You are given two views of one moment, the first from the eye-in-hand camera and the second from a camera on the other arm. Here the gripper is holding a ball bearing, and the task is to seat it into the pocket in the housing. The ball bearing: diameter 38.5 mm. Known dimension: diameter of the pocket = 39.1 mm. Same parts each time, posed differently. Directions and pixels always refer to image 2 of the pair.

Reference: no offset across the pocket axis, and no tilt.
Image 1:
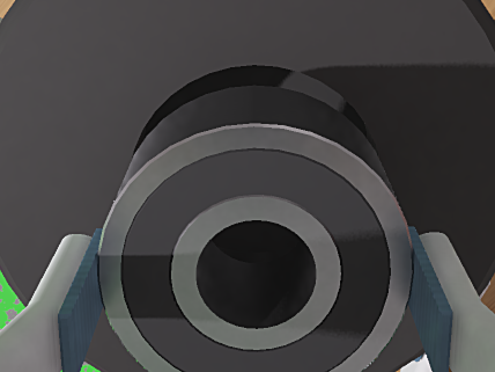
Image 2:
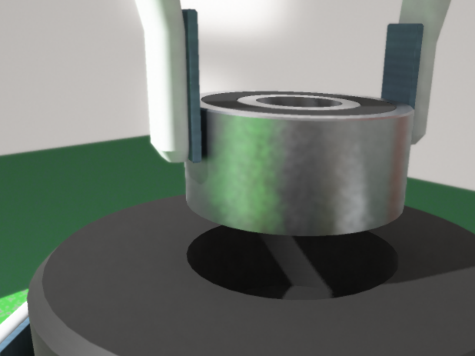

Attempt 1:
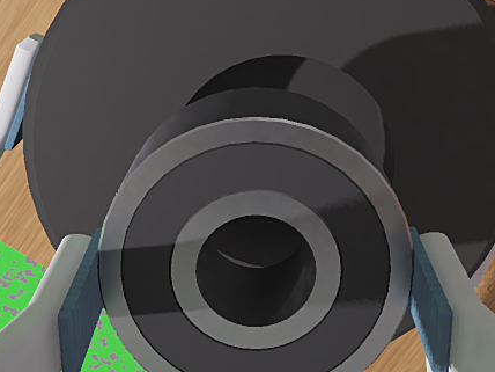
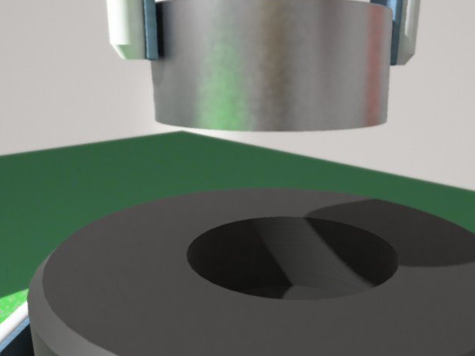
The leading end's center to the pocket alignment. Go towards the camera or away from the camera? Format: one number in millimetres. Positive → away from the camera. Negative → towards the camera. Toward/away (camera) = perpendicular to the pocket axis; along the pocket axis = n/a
1
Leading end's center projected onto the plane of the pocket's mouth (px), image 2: [269, 251]
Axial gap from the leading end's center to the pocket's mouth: 24 mm
